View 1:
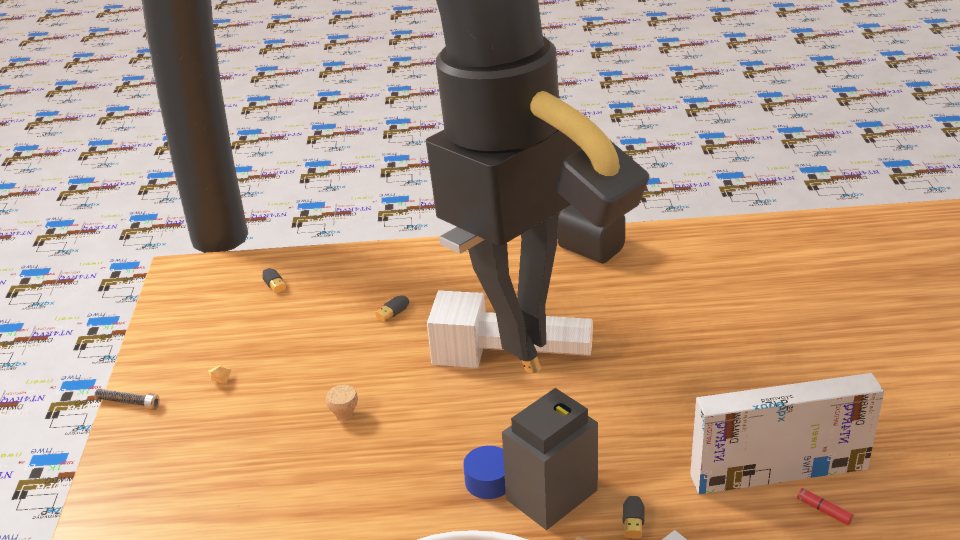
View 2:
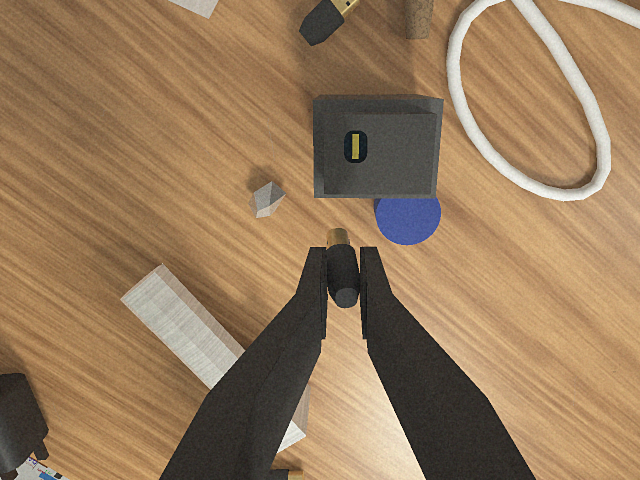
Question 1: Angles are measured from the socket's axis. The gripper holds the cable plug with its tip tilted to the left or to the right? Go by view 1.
The tip is tilted to the right.
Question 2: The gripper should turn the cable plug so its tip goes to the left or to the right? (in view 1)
So the tip goes to the left.
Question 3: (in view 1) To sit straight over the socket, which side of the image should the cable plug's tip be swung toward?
Left
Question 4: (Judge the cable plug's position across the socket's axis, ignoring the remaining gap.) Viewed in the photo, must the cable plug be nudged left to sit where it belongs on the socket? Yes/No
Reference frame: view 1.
No
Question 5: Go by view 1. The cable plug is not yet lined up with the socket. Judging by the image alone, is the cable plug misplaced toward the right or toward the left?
Toward the left
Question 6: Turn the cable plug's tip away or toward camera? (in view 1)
away
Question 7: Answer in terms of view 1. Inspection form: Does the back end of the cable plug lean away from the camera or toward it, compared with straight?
The back end leans 9.0° away from the camera.
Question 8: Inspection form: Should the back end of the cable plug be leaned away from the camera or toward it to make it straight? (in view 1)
The back end should be leaned 9.0° toward the camera.
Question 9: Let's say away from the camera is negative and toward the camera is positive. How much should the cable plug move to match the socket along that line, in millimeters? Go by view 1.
+27.8 mm
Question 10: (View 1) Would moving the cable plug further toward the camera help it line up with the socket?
Yes
